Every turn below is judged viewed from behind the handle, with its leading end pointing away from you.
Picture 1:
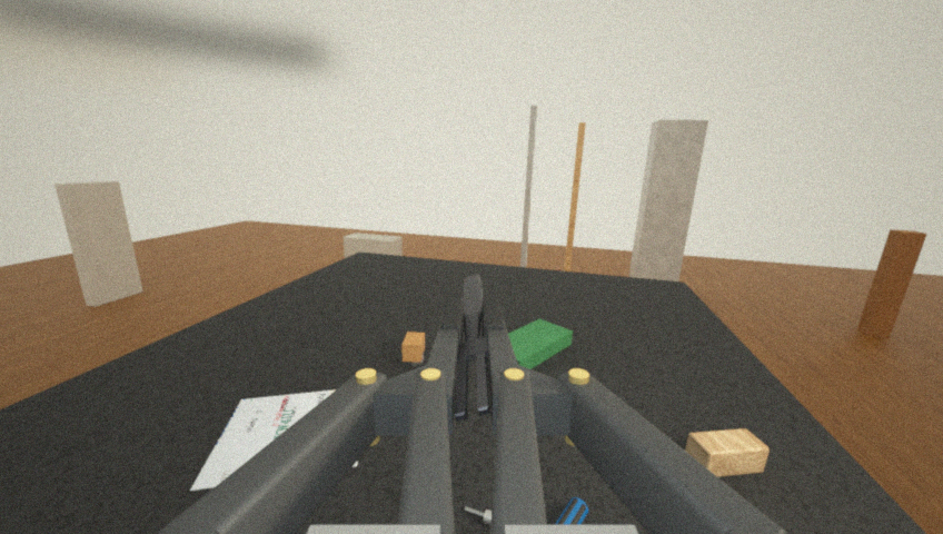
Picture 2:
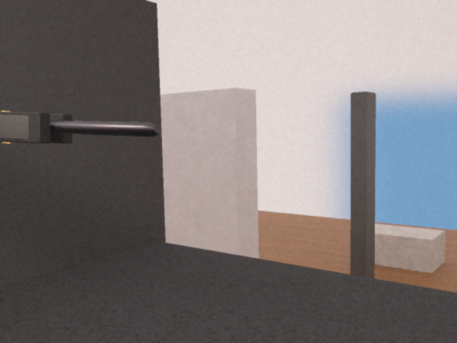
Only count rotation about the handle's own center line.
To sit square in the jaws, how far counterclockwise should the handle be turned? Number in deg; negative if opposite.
-15
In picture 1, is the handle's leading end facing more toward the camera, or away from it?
away
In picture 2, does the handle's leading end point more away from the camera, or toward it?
toward
